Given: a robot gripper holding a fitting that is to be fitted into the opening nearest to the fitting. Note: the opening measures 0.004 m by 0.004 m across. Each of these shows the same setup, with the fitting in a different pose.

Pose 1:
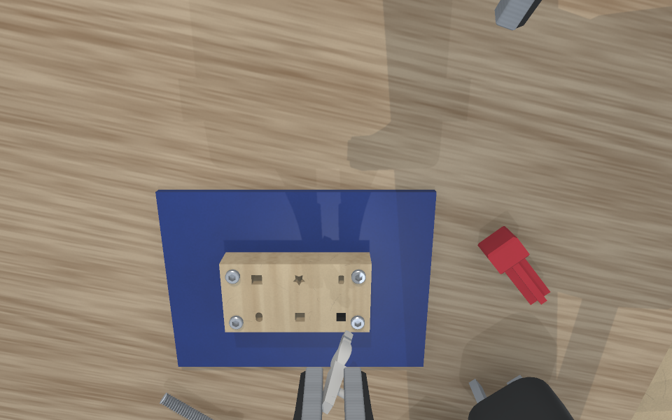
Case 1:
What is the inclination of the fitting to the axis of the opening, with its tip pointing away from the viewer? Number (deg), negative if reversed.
0
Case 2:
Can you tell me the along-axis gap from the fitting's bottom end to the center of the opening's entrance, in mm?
12

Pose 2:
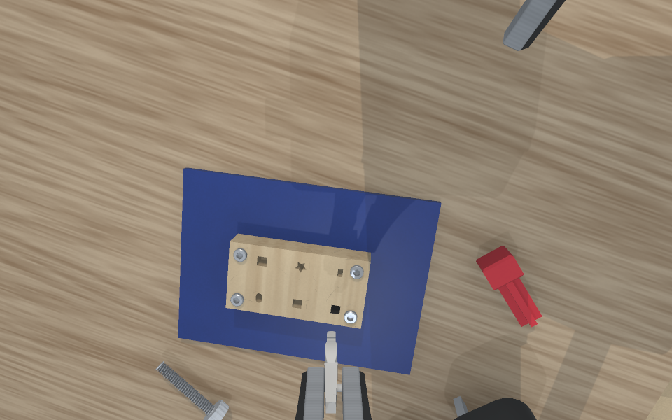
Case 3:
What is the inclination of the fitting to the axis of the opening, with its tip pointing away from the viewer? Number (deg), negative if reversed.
-3
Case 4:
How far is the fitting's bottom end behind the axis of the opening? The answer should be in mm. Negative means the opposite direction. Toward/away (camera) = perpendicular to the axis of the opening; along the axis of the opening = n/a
0
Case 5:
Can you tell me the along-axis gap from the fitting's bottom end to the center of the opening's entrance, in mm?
21
